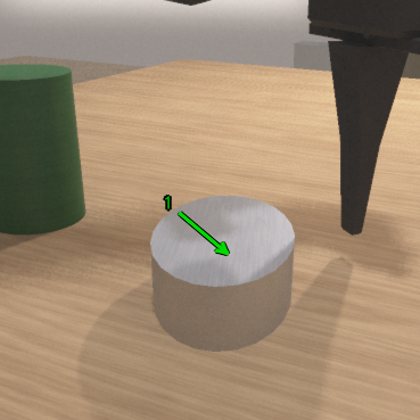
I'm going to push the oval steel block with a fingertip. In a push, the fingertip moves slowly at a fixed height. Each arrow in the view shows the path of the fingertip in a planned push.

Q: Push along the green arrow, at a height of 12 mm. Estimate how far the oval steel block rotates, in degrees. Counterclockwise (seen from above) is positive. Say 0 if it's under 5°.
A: -12
